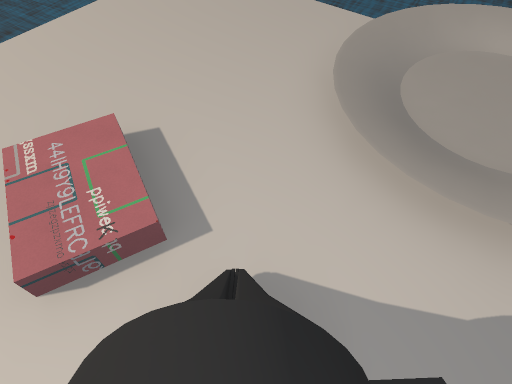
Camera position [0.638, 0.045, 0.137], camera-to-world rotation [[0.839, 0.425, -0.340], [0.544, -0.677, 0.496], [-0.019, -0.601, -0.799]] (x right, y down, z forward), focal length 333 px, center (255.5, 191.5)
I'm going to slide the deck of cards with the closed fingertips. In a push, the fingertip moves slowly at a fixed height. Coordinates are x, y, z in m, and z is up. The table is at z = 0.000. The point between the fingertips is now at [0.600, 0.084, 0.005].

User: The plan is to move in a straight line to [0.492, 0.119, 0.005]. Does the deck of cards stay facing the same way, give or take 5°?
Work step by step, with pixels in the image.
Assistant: The push goes from [236, 281] to [118, 135].
In the image, it goes mostly up.
The center of mass is at [80, 192]. Projected to the push's height, it's at [83, 196].
The push's line passes right of the center of mass.
Pushing up, right of the center of mass, turns it counterclockwise.
Answer: No
